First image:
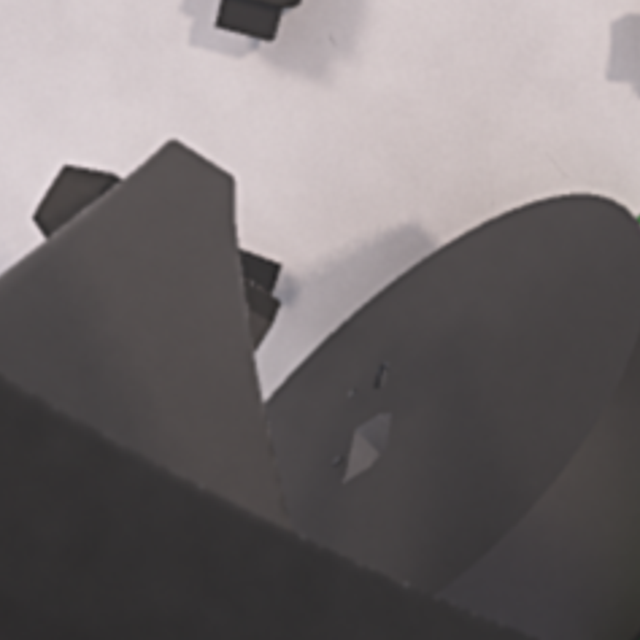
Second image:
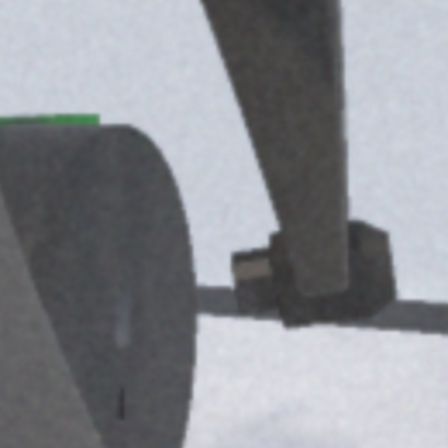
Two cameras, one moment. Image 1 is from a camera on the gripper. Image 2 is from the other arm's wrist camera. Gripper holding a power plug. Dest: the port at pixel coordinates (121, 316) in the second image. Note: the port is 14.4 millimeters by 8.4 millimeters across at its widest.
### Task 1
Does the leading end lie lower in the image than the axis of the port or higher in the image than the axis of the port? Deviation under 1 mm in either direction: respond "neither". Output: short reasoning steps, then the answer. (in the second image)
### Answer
Leading end at (236, 287), port at (121, 316)
Gap along the axis ≈ 29.8 mm
Pushed straight in, it lands at (109, 281)
Its miss has a component of 34.5 px toward the top of the picture
Scale that way ≈ 4.4 px/mm
Offset = 34.5 / 4.4 = 7.8 mm
So: higher

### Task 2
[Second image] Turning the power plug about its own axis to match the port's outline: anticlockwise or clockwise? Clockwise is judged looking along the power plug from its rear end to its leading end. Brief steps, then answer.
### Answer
Across its leading end, its midline runs from (230, 262) to (242, 312)
Matched to the port, that would run from (231, 256) to (241, 318)
So it's rolled about 29° anticlockwise
So: clockwise

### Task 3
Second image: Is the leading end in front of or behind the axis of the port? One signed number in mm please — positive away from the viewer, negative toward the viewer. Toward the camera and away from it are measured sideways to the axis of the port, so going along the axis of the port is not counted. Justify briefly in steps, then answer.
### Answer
The second image: leading end at (236, 287), port at (121, 316)
The first image: leading end at (261, 320), port at (369, 442)
Let g be the gap along the axis, d the offset away from the second image's camera, and s the offset downward in the second image
s ≈ -7.8 mm
In the second image it looks 24.5 mm out along the axis: 0.93 g + 0.37 d + 0.01 s = 24.5
In the first image it looks 1.4 mm across the axis (right is positive): -0.77 d + 0.64 s = 1.4
Solving: g = 29.7 mm, d = -8.3 mm
So: -8.3

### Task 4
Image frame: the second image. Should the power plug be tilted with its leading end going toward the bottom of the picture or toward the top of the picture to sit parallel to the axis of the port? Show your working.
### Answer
Leading end at (236, 287)
30 mm back along its center line: (374, 267)
If it were straight, that would be at (373, 294)
The difference has a component of 28.3 px toward the top of the picture
At about 4.78 px/mm, that's 28.3 / 4.78 = 5.9 mm
Its rear end leans asin(5.9 / 30) = 11° that way, so its leading end points toward the bottom of the picture
So: up

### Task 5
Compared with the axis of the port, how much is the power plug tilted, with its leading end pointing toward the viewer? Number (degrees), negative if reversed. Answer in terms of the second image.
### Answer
+9
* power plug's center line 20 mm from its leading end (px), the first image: (139, 246)
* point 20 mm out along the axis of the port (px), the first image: (286, 360)
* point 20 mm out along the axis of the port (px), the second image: (203, 321)
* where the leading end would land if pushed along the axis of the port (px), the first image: (397, 456)
